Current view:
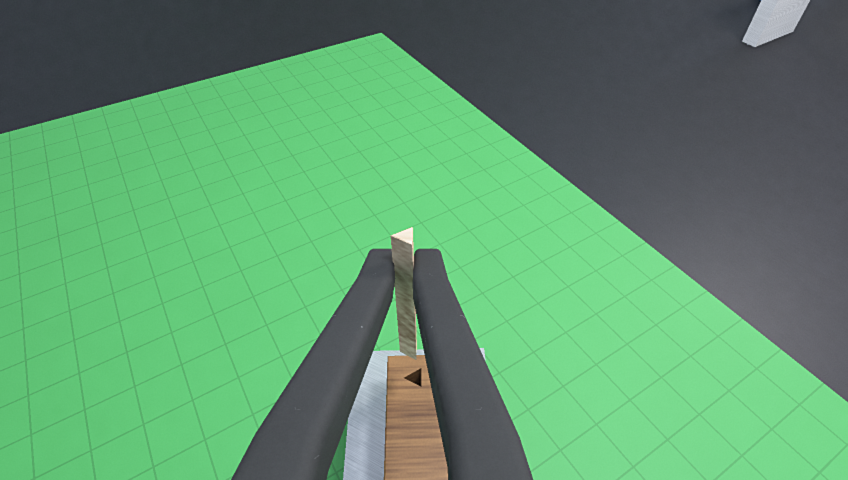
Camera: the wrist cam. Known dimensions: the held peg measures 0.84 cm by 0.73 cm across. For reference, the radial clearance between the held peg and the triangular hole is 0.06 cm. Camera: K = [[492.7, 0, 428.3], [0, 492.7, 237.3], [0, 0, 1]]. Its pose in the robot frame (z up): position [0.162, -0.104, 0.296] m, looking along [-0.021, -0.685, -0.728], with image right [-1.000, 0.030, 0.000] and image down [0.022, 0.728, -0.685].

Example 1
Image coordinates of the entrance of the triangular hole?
(415, 377)
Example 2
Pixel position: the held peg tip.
(411, 352)
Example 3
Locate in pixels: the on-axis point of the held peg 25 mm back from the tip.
(409, 317)
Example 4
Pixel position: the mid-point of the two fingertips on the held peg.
(405, 262)
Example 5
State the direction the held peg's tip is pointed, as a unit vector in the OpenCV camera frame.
[0.00, 0.72, 0.70]
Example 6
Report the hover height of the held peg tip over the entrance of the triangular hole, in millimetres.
37.4
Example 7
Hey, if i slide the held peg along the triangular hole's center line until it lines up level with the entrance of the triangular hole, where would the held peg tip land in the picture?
(413, 391)
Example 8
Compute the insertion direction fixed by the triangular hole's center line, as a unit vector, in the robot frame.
[0.00, 0.00, -1.00]
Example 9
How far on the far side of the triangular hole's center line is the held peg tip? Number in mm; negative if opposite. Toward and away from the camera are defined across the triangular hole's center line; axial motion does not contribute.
-7.4
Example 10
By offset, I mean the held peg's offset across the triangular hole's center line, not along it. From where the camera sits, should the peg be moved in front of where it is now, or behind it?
behind
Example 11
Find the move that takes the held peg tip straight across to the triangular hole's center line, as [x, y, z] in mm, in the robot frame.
[-1.2, -7.5, 0.0]
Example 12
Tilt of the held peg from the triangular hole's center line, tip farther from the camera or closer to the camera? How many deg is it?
2 degrees closer
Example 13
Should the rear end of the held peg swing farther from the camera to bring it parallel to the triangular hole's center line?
No
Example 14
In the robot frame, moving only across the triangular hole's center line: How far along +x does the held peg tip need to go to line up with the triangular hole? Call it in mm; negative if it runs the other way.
-1.2
